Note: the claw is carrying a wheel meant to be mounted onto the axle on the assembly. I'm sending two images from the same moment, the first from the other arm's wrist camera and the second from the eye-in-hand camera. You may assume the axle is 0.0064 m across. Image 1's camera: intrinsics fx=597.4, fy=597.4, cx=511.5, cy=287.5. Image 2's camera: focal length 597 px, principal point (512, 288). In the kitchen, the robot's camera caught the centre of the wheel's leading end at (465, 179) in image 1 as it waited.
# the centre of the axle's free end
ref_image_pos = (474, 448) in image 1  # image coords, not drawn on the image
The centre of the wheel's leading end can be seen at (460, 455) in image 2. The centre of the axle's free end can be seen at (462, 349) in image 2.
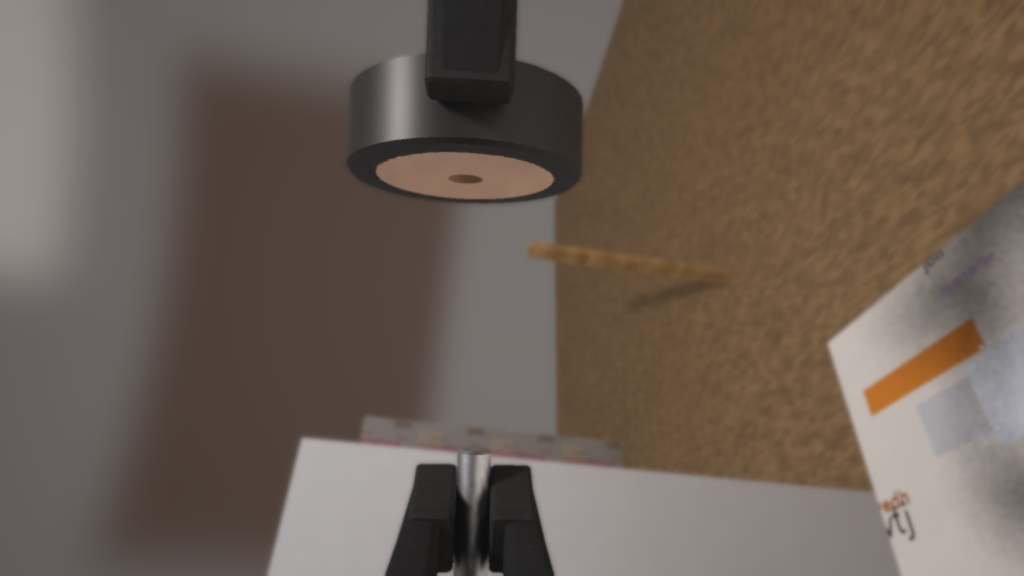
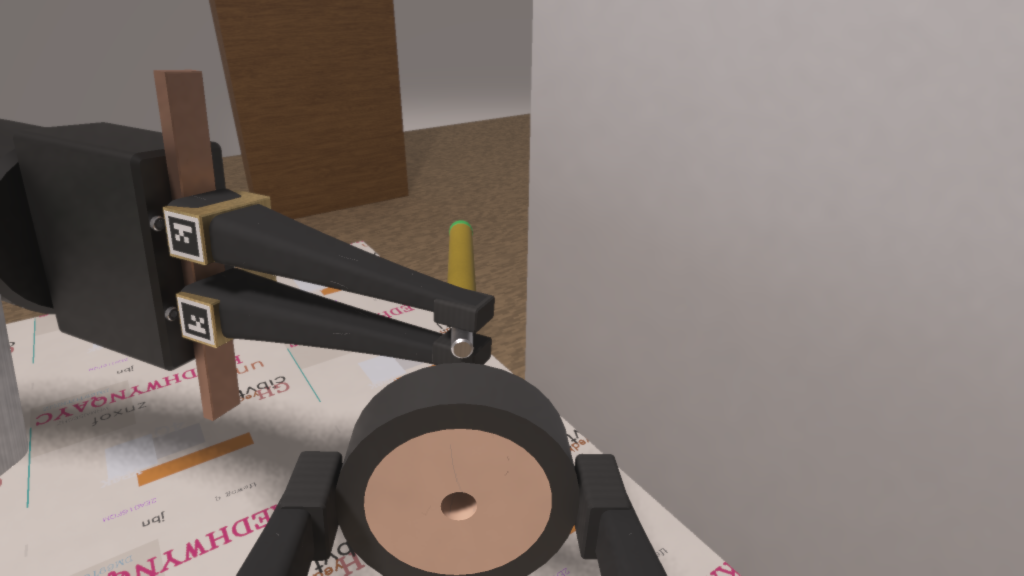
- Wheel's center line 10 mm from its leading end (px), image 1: (467, 129)
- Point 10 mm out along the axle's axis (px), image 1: (476, 395)
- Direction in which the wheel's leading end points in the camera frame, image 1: [-0.03, 1.00, -0.08]
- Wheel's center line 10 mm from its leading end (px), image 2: (459, 488)
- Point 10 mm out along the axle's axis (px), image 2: (462, 367)
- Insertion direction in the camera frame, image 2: [-0.08, -0.39, 0.92]
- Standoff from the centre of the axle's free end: 51.7 mm
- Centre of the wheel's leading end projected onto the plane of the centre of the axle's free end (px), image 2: (460, 339)
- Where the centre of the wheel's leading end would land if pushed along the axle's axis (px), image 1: (456, 449)
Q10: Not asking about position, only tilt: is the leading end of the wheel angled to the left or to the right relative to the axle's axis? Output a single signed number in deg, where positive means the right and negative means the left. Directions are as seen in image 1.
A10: 0.0
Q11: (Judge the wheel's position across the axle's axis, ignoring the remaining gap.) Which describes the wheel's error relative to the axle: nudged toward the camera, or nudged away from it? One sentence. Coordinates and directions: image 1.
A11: It's nudged toward the camera.
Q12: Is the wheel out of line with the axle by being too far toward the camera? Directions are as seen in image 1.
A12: Yes
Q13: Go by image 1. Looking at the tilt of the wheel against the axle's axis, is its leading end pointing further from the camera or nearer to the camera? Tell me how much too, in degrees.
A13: 1.3° further
